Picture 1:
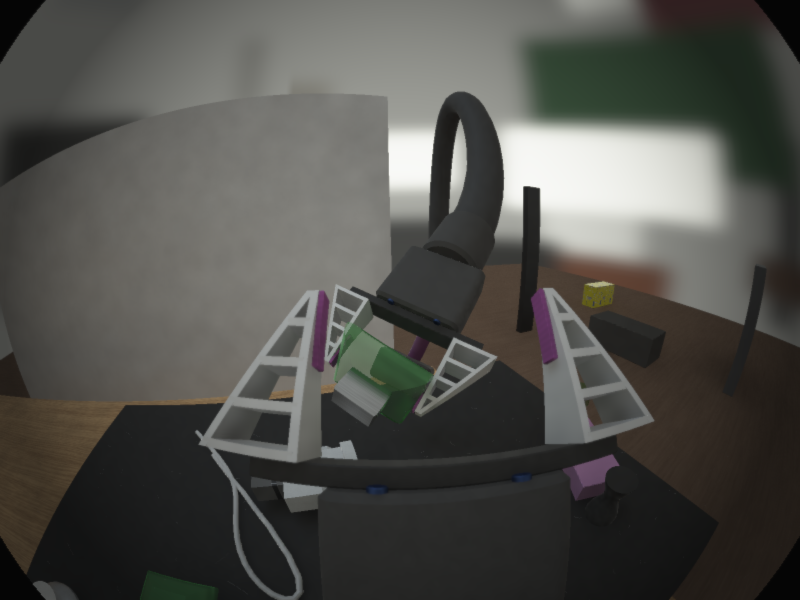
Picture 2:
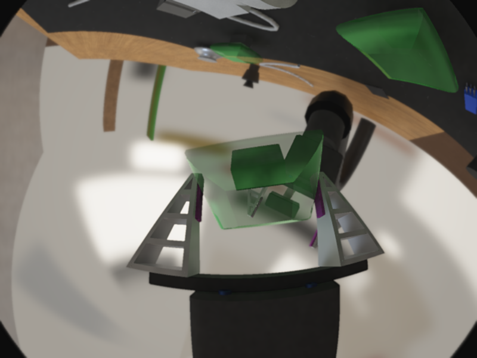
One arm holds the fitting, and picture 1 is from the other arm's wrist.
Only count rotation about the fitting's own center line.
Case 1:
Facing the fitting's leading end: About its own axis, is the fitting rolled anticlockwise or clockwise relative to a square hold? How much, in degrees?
11 degrees clockwise

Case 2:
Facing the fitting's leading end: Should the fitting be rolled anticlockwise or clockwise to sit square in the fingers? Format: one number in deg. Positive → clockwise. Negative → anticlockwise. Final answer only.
-11

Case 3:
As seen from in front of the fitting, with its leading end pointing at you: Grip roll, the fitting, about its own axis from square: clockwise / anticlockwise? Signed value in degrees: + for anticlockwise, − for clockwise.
-11

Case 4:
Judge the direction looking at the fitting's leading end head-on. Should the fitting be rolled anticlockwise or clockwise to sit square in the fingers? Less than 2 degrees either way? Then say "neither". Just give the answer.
anticlockwise
